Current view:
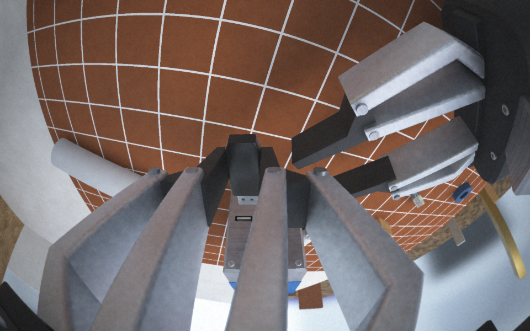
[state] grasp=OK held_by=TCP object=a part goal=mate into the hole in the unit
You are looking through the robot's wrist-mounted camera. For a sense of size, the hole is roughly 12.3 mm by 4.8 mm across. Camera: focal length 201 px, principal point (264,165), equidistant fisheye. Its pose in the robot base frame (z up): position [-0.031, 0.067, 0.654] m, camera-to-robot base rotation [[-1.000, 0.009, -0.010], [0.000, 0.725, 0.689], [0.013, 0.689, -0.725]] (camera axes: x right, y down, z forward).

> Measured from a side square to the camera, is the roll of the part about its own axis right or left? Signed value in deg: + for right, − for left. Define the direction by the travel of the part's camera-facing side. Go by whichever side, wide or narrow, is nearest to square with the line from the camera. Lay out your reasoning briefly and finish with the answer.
Across its leading end, its midline runs from (239,201) to (257,202)
Square to the camera, that would run from (239,203) to (257,201)
So it's rolled about 8° left
Answer: -8
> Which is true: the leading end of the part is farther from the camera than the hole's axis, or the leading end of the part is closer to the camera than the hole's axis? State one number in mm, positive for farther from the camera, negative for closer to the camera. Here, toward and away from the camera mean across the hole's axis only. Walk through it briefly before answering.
Leading end at (248,202), hole at (243,218)
Gap along the axis ≈ 18.3 mm
Pushed straight in, it lands at (249,217)
Its miss has a component of 0.7 px farther from the camera
Scale that way ≈ 1.18 px/mm
Offset = 0.7 / 1.18 = 0.6 mm
Answer: 0.6
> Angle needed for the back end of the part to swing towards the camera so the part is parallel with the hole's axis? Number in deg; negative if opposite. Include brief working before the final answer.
If it were straight, the part would be seen about 36° from end-on
It's seen about 36° from end-on
Its back end leans 36 - 36 = 0°
Answer: 0
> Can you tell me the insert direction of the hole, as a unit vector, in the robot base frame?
[0.00, 1.00, 0.00]
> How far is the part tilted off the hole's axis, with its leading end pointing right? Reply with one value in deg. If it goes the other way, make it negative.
0
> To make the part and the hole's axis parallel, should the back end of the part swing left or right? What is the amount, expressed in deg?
0°
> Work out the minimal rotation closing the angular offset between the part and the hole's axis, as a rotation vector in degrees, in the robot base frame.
[0, 0, 0]
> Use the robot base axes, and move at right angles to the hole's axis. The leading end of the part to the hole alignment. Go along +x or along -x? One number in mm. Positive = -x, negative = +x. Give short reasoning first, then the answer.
Move right ≈ -4.6 mm, along [-0.99, 0.00, -0.16]
Move farther from the camera ≈ -0.6 mm, along [0.16, 0.00, -0.99]
x: -4.6 × -0.99 + -0.6 × 0.16 = 4.5 mm
Answer: -4.5
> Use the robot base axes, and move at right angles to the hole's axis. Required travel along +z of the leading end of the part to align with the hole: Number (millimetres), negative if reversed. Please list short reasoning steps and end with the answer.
Move right ≈ -4.6 mm, along [-0.99, 0.00, -0.16]
Move farther from the camera ≈ -0.6 mm, along [0.16, 0.00, -0.99]
z: -4.6 × -0.16 + -0.6 × -0.99 = 1.3 mm
Answer: 1.3
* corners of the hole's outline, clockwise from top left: (235,215), (252,215), (252,221), (234,221)
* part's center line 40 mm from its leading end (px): (243,154)
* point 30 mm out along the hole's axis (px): (239,192)
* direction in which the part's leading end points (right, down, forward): [0.00, 0.72, 0.69]
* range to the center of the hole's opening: 14.4 cm
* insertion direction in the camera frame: [0.00, 0.72, 0.69]
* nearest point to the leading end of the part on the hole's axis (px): (241,203)
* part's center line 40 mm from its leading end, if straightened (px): (243,154)
